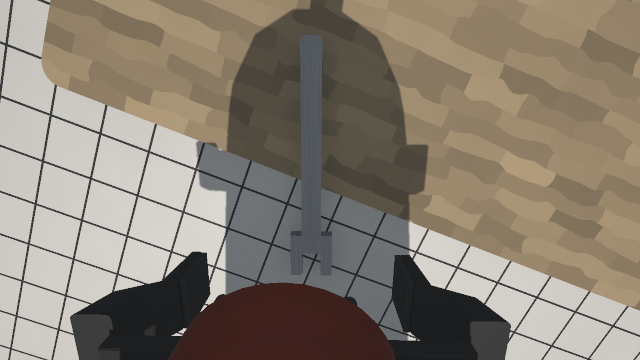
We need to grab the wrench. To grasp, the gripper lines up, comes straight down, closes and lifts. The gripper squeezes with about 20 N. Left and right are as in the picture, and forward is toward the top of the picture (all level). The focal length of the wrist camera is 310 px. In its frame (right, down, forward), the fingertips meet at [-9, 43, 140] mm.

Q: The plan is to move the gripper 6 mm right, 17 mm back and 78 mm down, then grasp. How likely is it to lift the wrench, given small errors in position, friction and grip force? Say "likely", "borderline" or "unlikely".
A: likely

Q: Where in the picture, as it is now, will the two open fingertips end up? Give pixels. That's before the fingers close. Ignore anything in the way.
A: [258, 235] and [376, 237]

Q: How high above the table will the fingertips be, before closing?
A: 3 mm
